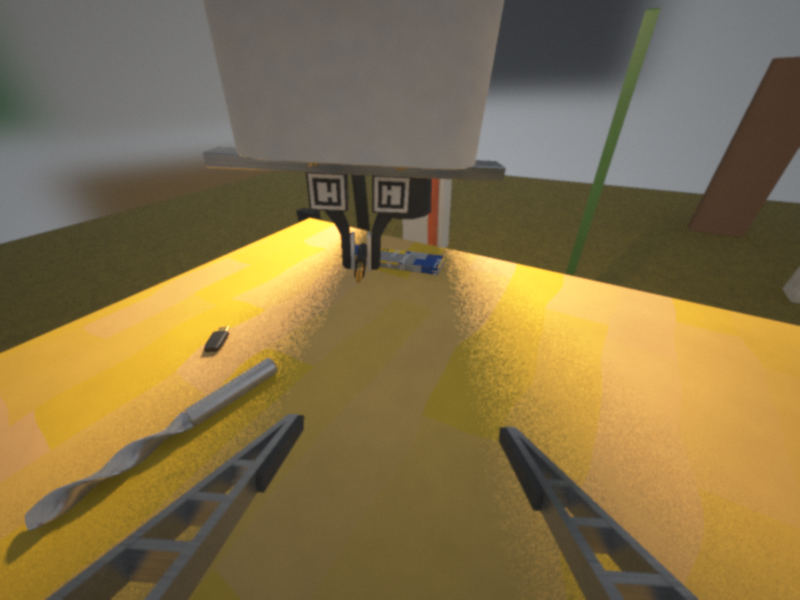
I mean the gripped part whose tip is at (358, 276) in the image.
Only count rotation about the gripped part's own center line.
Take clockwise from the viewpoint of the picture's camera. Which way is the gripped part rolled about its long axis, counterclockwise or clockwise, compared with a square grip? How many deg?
Clockwise, 8 deg
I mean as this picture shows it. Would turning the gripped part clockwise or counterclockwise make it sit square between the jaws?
Counterclockwise
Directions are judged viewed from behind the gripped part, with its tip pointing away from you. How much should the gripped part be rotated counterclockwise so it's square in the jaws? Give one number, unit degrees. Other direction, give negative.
-8
